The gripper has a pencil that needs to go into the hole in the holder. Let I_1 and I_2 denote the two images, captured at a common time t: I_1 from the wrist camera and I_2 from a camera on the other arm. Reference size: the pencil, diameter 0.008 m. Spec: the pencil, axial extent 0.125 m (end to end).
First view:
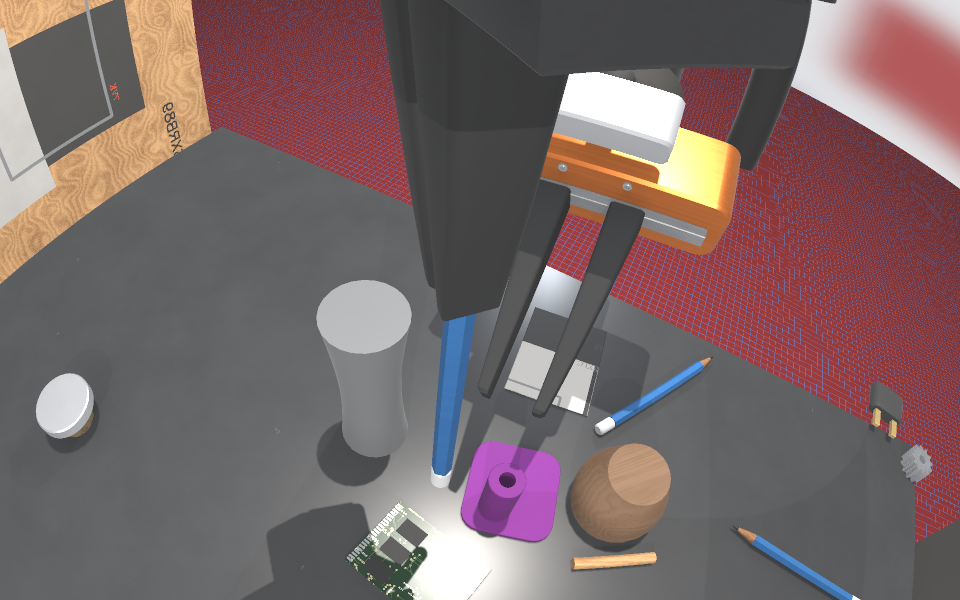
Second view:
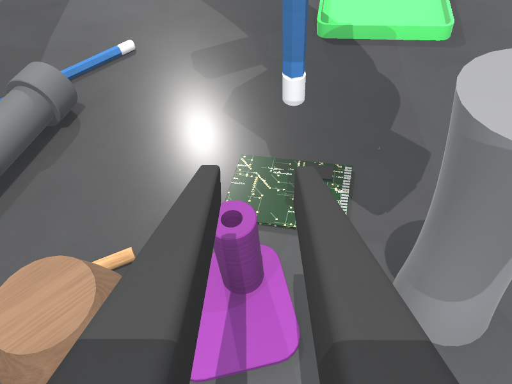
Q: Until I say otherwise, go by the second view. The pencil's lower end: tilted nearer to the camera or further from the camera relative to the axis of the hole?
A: Further
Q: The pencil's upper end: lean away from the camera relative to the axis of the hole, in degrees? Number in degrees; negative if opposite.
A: -2.1
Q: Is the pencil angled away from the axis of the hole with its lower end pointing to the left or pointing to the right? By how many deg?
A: 1.4 deg left
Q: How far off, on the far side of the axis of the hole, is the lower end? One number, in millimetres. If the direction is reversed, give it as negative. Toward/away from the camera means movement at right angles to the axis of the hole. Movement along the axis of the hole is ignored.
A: 25.6
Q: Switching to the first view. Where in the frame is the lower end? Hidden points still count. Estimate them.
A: (440, 480)
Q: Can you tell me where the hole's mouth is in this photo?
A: (507, 479)
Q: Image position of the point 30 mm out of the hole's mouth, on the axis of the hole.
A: (519, 455)
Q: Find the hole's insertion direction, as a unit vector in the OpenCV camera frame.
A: [-0.13, 0.68, 0.73]
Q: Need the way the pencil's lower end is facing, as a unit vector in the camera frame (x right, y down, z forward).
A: [-0.12, 0.71, 0.70]
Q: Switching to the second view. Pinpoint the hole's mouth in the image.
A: (231, 218)
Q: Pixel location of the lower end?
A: (293, 100)
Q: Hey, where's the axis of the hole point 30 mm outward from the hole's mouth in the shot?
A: (220, 163)
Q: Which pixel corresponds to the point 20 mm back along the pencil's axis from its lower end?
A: (294, 52)
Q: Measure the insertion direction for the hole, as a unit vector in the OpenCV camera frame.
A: [0.07, 0.65, 0.76]
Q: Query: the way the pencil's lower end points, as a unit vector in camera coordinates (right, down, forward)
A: [0.04, 0.62, 0.78]
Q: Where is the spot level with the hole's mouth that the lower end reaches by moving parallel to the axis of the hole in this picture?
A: (294, 164)
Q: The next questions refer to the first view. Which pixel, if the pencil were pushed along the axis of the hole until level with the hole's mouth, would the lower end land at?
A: (436, 504)
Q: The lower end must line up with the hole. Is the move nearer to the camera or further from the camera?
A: Further
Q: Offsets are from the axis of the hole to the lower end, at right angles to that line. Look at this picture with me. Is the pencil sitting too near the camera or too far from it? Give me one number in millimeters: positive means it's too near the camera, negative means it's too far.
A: +23.8 mm
